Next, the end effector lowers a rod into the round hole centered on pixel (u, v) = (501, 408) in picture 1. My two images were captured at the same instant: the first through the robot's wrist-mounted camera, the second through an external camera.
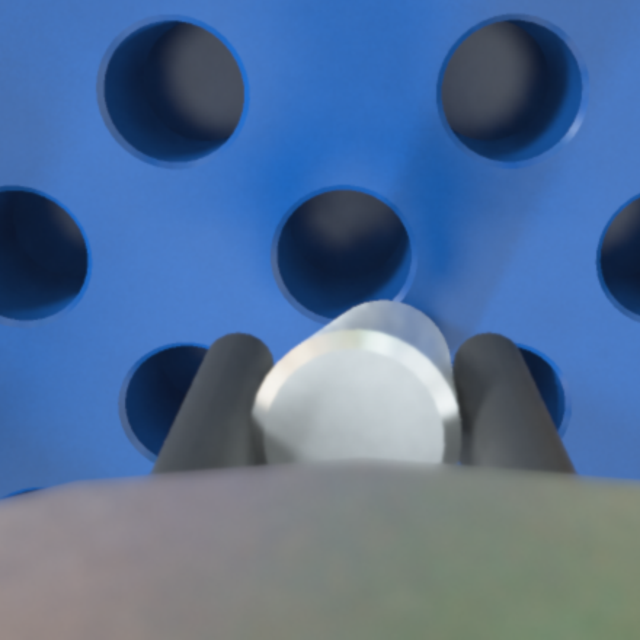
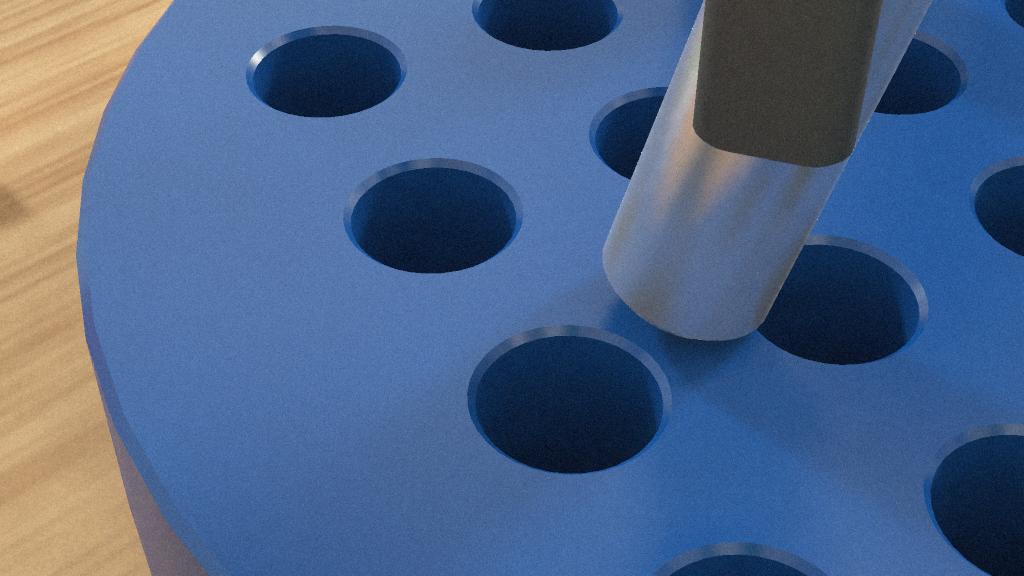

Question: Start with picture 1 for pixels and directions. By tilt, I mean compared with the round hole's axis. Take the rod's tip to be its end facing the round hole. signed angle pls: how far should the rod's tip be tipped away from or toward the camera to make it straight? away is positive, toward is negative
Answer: -15°

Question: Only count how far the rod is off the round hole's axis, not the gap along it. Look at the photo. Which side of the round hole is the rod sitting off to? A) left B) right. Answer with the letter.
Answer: A

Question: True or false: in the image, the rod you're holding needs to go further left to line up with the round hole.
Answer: False

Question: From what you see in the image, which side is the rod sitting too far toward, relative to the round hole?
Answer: The left

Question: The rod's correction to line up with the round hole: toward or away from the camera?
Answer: Away
